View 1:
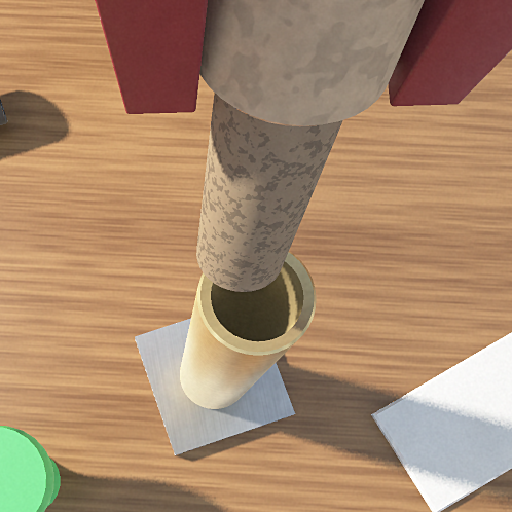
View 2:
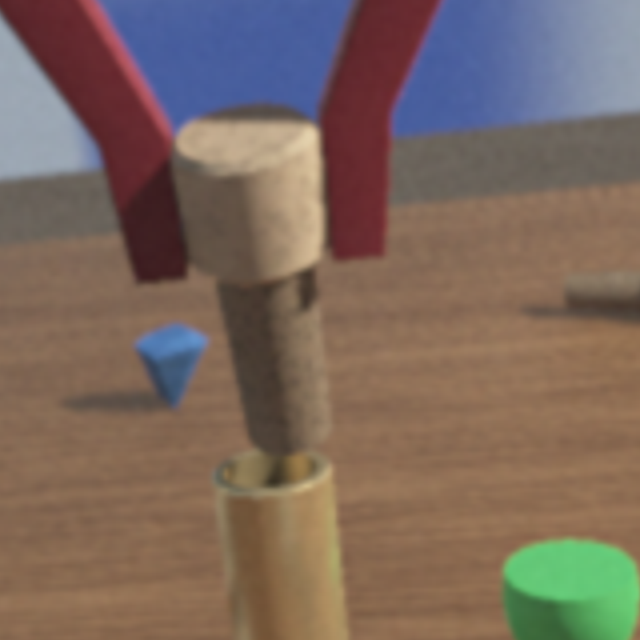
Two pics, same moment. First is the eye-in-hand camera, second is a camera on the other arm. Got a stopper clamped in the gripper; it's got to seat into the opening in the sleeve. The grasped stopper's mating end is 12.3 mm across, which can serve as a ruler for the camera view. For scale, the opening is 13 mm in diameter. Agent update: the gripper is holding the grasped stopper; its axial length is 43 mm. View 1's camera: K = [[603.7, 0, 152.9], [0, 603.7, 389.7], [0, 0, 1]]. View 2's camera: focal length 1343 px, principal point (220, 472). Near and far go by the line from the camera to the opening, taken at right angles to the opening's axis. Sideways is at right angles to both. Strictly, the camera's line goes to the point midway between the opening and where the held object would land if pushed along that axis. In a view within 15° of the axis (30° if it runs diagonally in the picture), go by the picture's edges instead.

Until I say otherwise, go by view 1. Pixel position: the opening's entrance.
(257, 296)
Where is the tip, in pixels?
(239, 255)
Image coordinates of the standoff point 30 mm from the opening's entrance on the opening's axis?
(312, 195)
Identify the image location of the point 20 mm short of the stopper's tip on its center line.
(271, 130)
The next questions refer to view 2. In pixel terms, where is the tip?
(289, 429)
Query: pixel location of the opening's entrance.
(270, 469)
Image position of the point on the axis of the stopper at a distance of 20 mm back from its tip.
(269, 303)
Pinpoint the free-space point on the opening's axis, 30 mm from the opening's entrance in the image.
(246, 257)
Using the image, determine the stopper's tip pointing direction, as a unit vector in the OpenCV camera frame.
[0.16, 0.77, 0.62]
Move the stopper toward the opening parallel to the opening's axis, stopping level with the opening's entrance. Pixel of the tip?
(294, 476)
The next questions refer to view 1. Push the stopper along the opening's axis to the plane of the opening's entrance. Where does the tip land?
(233, 273)
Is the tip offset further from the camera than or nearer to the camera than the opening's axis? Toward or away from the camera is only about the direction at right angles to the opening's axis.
further
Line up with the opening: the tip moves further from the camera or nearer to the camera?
nearer
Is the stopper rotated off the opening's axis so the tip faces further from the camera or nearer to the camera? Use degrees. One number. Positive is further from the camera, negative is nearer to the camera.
-15
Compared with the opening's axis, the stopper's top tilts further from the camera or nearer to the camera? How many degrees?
15° further
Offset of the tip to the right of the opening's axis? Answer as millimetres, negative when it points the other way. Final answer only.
-4.4
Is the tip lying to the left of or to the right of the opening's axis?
left
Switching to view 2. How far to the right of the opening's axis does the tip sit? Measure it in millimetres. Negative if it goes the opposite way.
3.2
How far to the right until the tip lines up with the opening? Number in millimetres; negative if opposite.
-3.2
